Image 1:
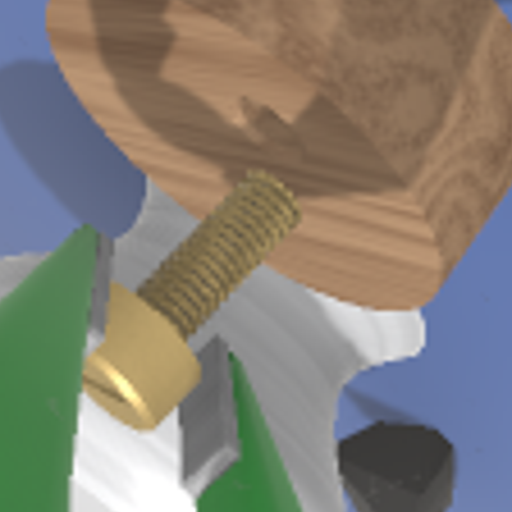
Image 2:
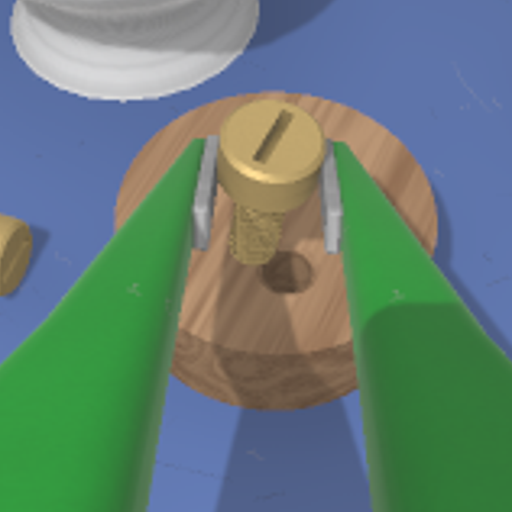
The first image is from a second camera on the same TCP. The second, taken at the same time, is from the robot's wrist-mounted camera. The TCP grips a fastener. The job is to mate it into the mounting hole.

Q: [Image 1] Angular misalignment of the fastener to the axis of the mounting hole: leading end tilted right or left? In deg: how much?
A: 5° right

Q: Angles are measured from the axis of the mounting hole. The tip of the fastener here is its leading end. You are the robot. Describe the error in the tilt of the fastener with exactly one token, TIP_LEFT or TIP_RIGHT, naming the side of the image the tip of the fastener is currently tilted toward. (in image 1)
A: TIP_RIGHT

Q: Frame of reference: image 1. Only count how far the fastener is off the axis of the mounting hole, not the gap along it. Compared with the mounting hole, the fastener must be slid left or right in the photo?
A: Left

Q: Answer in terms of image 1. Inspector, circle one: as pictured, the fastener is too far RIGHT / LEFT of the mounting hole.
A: Right

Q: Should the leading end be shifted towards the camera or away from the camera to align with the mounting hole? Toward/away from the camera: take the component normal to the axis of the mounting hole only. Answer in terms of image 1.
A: Towards

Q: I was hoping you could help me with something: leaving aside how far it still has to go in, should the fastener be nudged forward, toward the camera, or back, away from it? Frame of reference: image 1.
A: forward

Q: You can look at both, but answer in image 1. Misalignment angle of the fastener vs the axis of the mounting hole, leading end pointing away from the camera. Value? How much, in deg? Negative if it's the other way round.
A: 2

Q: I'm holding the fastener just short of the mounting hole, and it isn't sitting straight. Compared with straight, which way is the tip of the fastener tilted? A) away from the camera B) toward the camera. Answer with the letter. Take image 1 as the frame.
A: A
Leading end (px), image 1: (276, 195)
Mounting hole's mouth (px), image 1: (265, 129)
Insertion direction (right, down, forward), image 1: [0.60, -0.76, 0.24]
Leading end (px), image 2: (252, 246)
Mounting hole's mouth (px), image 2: (287, 268)
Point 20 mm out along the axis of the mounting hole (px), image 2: (291, 197)
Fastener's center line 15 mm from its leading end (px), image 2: (262, 193)
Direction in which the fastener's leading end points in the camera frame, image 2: [-0.12, 0.61, 0.78]
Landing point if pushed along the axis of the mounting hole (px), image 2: (252, 259)
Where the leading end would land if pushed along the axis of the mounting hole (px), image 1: (297, 167)
